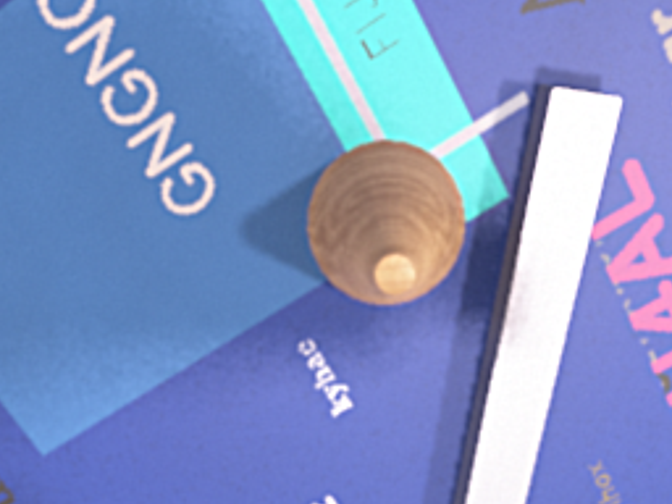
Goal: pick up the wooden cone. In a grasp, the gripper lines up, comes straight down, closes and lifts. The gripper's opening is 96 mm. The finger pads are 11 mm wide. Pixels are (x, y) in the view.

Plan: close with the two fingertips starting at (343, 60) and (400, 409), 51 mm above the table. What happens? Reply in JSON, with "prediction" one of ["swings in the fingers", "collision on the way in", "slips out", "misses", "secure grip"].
{"prediction": "secure grip"}
